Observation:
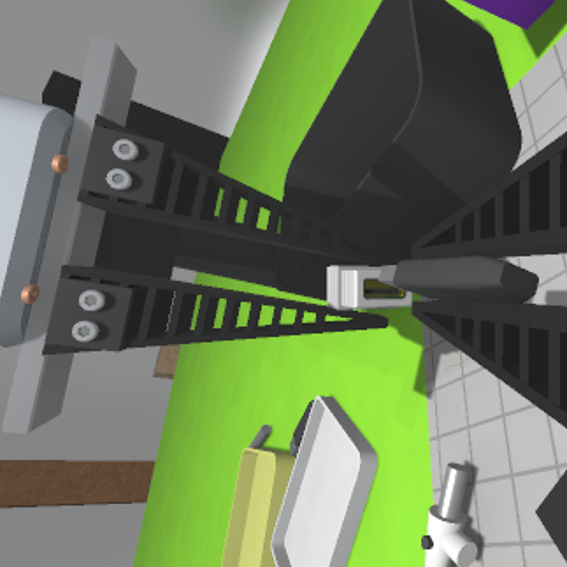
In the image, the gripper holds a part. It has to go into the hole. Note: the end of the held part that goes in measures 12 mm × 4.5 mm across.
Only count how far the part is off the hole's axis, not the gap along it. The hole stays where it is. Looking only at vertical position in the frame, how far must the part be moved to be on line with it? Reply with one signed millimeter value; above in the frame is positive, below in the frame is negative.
-3 mm

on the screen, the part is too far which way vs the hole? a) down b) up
b

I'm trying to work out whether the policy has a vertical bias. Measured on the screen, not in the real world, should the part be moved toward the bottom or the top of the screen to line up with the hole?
Bottom

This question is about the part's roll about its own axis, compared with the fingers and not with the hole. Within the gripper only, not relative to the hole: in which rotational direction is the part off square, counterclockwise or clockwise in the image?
Clockwise

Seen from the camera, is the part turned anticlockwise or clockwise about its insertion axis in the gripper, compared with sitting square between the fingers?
Clockwise

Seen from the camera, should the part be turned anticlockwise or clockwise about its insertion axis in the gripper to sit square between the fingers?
Anticlockwise

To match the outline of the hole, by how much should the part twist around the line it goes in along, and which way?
Anticlockwise, 18°.

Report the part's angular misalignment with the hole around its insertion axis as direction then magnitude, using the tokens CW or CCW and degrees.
CW 18
